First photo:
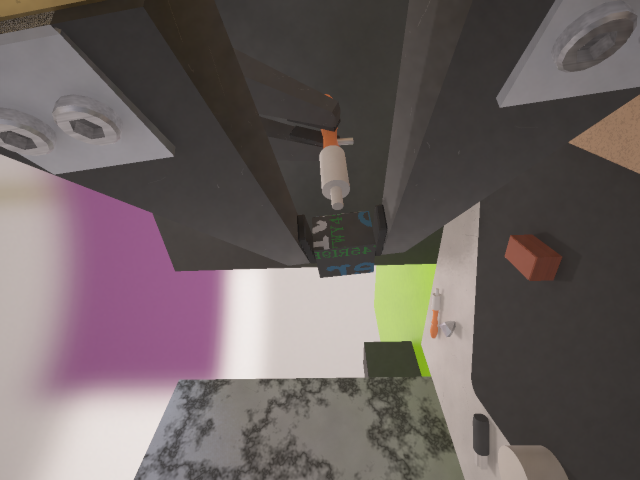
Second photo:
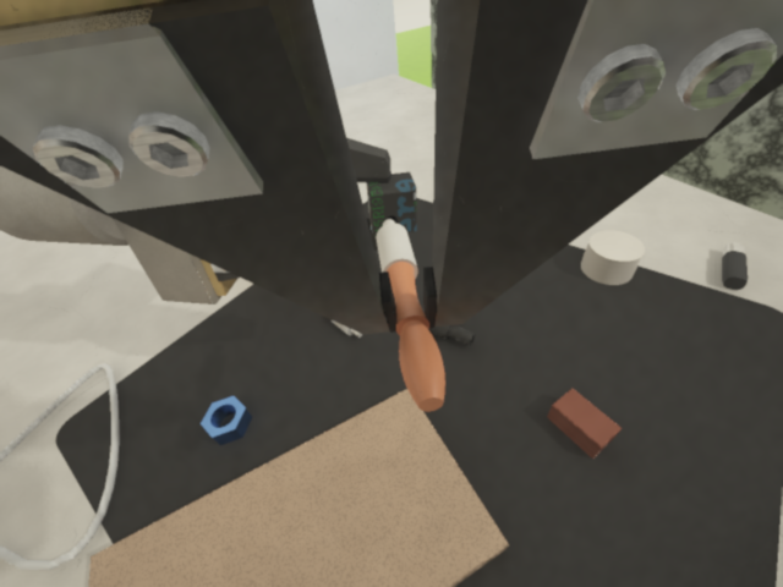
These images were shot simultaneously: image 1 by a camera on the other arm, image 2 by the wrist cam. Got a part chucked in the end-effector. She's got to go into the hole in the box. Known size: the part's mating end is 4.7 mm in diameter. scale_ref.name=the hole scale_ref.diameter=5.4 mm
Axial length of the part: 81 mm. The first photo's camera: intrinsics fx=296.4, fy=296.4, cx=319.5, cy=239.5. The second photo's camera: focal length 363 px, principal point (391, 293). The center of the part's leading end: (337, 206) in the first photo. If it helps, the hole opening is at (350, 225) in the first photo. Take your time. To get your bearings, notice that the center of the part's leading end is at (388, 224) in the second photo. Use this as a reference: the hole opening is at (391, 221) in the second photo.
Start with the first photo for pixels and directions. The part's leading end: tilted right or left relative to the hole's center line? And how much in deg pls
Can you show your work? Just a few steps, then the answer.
Leading end at (337, 206)
50 mm back along its center line: (329, 132)
If it were straight, that would be at (328, 132)
The difference has a component of 1.2 px right
At about 2.0 px/mm, that's 1.2 / 2.0 = 0.6 mm
Its back end leans asin(0.6 / 50) = 1° that way, so its leading end points left
=> 1° left

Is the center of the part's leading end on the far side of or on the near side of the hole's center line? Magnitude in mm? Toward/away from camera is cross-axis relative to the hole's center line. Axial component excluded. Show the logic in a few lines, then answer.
The first photo: leading end at (337, 206), hole at (350, 225)
The second photo: leading end at (388, 224), hole at (391, 221)
Let g be the gap along the axis, d the offset away from the first photo's camera, and s the offset to the right in the first photo
s ≈ -3.8 mm
In the first photo it looks 8.2 mm out along the axis: 0.79 g - 0.62 d - 0.01 s = 8.2
In the second photo it looks -1.3 mm across the axis (right is positive): 0.98 d - 0.22 s = -1.3
Solving: g = 8.6 mm, d = -2.2 mm
=> 2.2 mm to the near side

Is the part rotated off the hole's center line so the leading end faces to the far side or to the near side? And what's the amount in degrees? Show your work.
Leading end at (337, 206)
50 mm back along its center line: (329, 132)
If it were straight, that would be at (328, 132)
The difference has a component of 0.6 px to the near side
At about 1.74 px/mm, that's 0.6 / 1.74 = 0.3 mm
Its back end leans asin(0.3 / 50) = 0° that way
=> 0°
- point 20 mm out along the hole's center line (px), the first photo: (344, 189)
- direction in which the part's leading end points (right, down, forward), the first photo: [0.05, 0.81, -0.58]
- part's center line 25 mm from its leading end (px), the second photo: (397, 261)
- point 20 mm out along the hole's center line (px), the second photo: (398, 247)
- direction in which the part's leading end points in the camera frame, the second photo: [-0.13, -0.66, 0.74]
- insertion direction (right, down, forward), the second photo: [-0.13, -0.65, 0.75]
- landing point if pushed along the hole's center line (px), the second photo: (386, 213)
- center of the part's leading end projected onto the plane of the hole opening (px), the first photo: (339, 222)

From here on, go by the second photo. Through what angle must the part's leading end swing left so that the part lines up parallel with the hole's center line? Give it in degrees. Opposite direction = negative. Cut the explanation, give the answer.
0
